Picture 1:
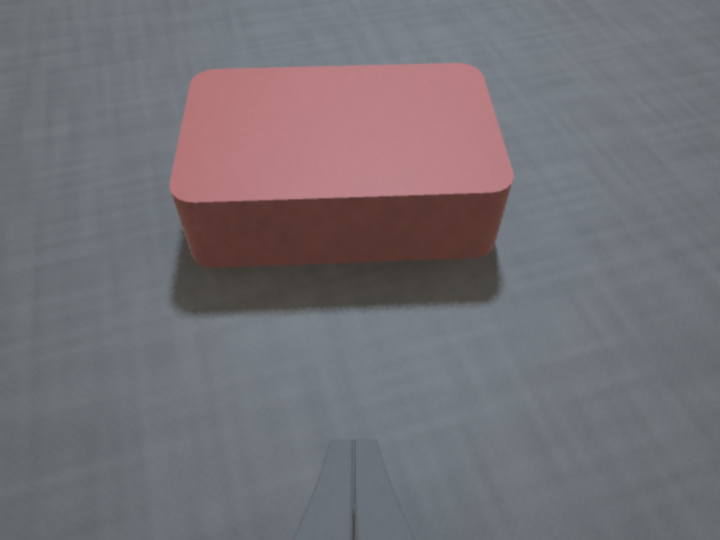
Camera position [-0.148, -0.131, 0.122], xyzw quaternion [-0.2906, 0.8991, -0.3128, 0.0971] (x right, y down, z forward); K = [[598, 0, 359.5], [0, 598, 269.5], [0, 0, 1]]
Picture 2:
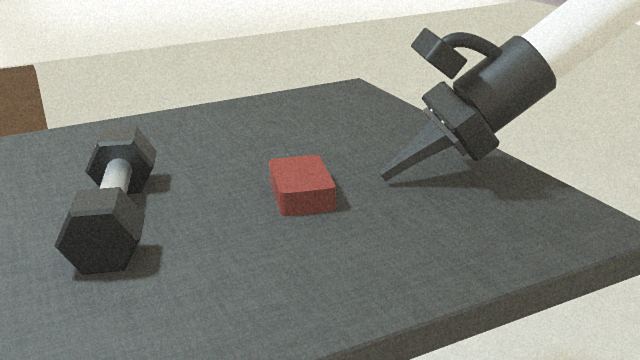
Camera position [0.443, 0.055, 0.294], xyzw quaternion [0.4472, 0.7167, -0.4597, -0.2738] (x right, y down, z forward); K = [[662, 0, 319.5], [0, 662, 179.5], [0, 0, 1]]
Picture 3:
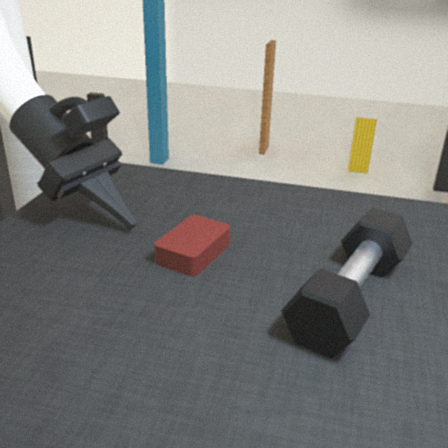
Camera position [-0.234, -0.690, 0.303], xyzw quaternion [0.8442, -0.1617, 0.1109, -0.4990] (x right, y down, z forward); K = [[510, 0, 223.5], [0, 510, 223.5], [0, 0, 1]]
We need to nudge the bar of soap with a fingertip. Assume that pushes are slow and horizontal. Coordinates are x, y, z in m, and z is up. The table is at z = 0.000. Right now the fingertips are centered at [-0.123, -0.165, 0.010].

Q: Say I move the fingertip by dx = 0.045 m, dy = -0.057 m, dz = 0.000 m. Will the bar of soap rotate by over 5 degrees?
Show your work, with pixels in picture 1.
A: The push goes from [353, 459] to [343, 193].
In picture 1, it goes mostly up.
The center of mass is at [341, 160]. Projected to the push's height, it's at [341, 165].
The push's line passes through the center of mass.
Pushing up, through the center of mass, slides it with almost no turn.
Answer: No.

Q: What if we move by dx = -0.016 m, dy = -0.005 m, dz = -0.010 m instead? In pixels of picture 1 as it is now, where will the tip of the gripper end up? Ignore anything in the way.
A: [434, 503]

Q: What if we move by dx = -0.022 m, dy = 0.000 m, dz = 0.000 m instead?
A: [451, 528]

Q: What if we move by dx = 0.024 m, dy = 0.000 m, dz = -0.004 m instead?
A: [263, 401]
